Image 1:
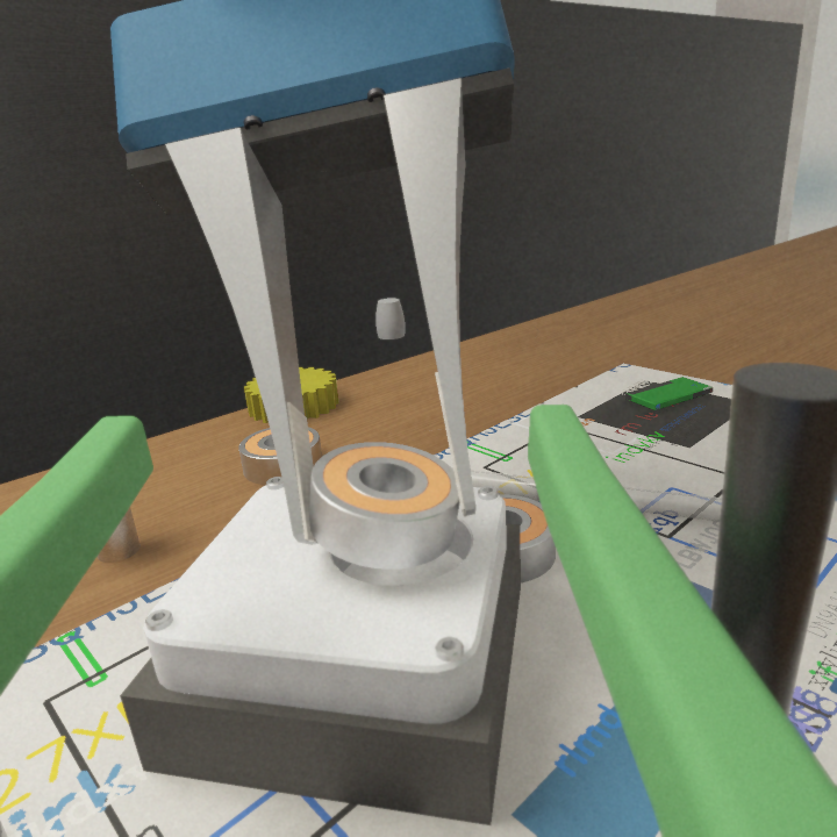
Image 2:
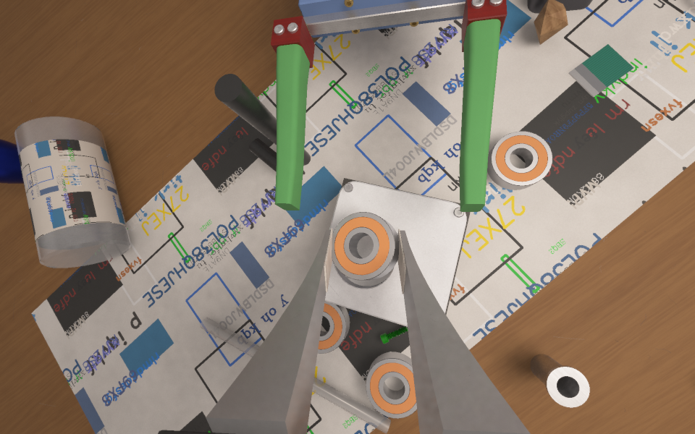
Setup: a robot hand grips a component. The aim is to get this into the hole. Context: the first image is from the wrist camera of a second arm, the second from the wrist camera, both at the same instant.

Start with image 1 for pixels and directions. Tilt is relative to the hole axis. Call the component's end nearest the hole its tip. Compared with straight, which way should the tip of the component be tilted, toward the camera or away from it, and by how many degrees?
Toward the camera, 4.1°
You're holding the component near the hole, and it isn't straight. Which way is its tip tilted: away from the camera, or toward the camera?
away
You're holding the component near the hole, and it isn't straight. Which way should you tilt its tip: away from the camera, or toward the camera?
toward
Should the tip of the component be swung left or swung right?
It should be swung right.
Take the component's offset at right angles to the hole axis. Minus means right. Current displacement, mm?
4 mm
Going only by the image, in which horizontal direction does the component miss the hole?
Leftward
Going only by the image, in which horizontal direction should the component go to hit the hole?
Rightward
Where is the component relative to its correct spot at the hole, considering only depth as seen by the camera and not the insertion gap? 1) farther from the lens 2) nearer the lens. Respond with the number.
2
